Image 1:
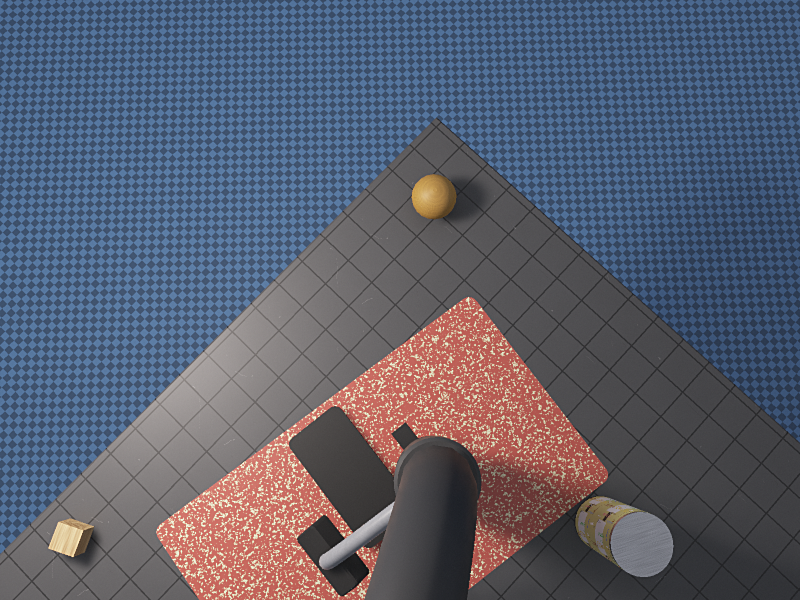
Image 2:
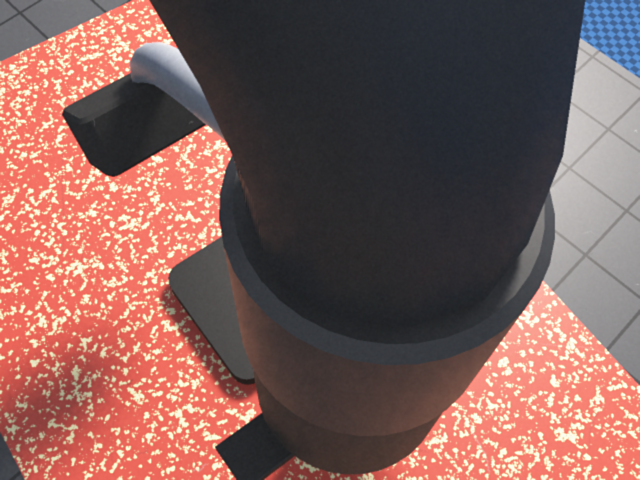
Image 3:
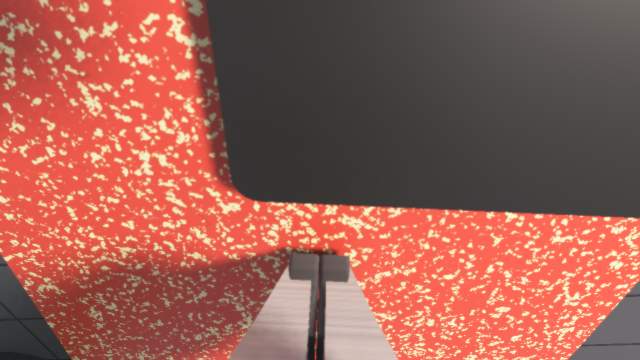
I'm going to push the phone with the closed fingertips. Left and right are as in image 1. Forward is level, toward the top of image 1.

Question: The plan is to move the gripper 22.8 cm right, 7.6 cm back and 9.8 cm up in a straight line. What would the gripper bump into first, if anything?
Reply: The can
